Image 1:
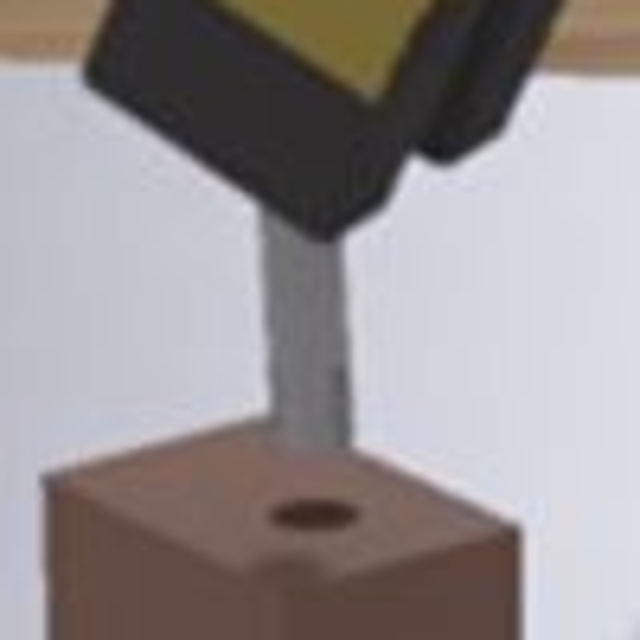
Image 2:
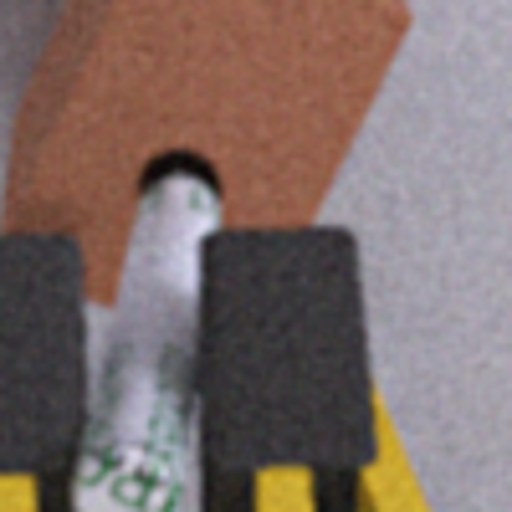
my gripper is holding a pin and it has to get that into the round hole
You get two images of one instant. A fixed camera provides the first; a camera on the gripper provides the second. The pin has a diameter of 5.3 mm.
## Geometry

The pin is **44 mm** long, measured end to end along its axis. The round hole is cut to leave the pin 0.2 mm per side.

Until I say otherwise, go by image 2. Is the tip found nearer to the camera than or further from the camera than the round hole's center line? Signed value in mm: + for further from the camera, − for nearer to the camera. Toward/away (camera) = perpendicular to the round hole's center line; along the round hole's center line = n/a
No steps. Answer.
0.1

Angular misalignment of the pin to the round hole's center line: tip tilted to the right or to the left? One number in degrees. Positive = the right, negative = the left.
5

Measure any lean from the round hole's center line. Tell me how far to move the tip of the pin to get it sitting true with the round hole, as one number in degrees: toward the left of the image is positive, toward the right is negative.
5°

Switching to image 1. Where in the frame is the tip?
(314, 443)

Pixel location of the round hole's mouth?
(314, 515)

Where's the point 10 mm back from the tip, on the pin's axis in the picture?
(304, 295)

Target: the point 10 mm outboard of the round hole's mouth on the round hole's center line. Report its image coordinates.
(311, 363)

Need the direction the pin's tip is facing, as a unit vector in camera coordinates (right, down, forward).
[0.06, 0.86, 0.50]

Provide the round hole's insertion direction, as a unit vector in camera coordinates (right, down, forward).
[0.03, 0.90, 0.44]

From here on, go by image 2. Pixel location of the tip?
(179, 214)

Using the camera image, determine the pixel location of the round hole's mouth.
(178, 190)

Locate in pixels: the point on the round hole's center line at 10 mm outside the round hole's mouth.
(182, 238)

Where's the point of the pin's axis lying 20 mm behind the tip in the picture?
(158, 325)

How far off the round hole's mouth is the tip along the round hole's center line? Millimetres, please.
4.8 mm

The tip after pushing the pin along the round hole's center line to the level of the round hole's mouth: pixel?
(178, 192)

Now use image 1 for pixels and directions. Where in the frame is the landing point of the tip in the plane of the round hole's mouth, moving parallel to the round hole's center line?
(316, 515)
